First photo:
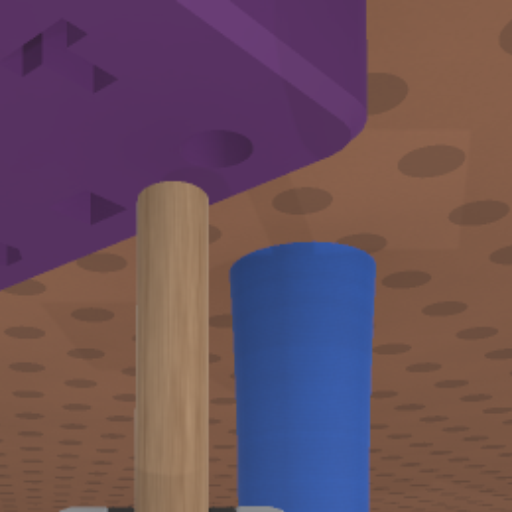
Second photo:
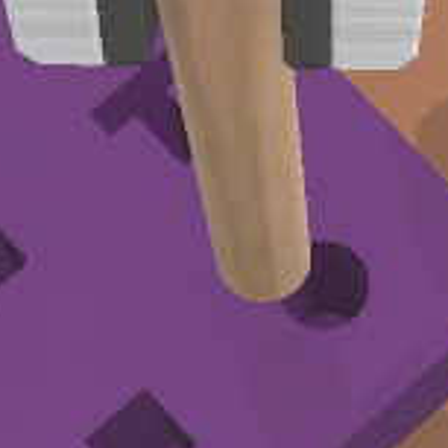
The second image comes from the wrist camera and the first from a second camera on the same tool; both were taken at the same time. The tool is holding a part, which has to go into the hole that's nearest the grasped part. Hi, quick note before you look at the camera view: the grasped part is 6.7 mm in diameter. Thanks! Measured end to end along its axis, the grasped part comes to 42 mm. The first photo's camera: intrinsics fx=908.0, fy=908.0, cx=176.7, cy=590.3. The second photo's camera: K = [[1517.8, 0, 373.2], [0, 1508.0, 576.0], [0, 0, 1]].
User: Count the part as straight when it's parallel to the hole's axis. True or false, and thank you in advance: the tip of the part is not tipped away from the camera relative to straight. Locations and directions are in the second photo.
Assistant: True
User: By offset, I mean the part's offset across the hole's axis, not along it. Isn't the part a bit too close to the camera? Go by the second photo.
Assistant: No
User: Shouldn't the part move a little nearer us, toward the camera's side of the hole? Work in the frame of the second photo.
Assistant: Yes
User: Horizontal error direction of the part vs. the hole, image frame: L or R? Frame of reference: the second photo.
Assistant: L
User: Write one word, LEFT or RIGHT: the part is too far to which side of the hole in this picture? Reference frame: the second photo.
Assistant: LEFT
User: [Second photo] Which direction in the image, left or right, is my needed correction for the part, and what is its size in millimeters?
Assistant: Right, 4.0 mm
